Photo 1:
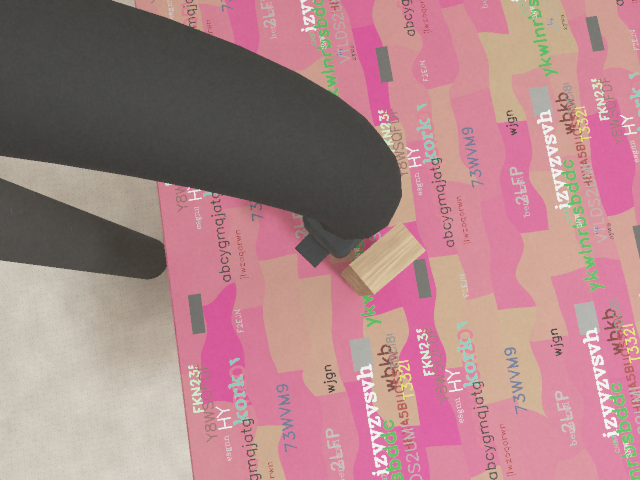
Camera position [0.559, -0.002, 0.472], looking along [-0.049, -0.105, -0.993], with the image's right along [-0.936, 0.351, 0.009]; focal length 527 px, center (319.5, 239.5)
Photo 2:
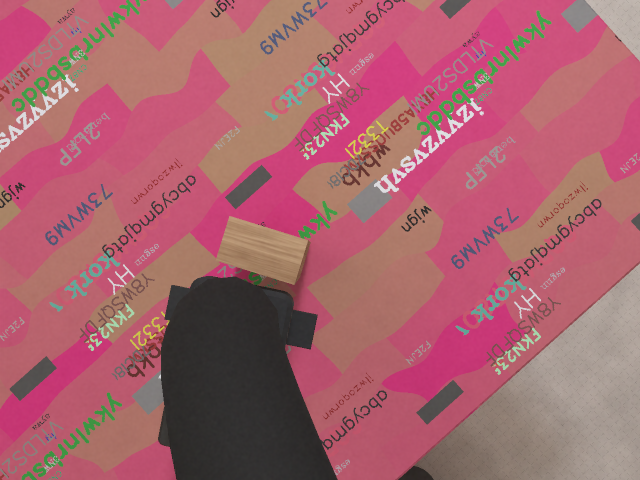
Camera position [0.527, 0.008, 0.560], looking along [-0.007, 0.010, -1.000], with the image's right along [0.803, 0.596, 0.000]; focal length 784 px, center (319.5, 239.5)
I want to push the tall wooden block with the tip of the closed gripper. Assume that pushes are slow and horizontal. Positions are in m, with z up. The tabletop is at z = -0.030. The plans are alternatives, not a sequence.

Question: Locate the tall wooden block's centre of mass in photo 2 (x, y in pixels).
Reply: [269, 250]

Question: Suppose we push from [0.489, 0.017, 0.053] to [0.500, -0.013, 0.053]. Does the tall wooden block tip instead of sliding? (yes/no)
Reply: yes

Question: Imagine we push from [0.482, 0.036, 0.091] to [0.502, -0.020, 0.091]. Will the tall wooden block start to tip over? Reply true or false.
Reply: true
